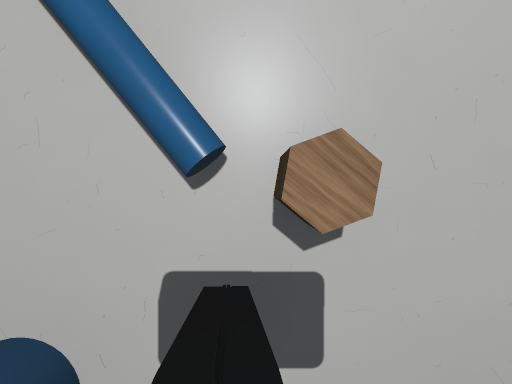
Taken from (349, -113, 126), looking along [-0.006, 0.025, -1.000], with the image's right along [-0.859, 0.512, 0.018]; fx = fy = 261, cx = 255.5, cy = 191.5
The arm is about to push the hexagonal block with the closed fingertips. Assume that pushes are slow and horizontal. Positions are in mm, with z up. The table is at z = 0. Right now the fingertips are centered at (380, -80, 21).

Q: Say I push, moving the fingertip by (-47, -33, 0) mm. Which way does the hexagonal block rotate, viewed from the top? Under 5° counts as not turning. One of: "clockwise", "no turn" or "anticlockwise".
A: clockwise

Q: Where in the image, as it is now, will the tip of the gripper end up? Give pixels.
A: (286, 166)

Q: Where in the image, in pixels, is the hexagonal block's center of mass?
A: (319, 182)

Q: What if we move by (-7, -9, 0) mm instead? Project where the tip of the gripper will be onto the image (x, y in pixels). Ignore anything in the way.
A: (231, 267)

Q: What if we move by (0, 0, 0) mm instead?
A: (226, 296)

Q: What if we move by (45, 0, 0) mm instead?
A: (132, 352)

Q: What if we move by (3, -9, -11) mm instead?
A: (212, 272)
